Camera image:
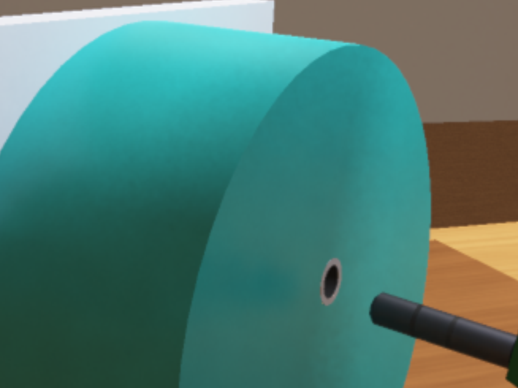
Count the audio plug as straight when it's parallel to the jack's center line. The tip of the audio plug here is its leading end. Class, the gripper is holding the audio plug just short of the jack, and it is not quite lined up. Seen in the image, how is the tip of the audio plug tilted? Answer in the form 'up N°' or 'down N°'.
up 5.2°
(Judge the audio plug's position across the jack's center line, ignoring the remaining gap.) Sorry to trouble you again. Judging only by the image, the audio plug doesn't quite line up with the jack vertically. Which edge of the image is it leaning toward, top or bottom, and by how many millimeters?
Bottom, 2.9 mm
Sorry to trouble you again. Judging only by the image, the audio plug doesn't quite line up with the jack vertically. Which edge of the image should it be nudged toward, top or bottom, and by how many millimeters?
Top, 2.9 mm
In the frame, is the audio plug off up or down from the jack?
down
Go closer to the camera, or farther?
Closer.
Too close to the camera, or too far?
Too far.
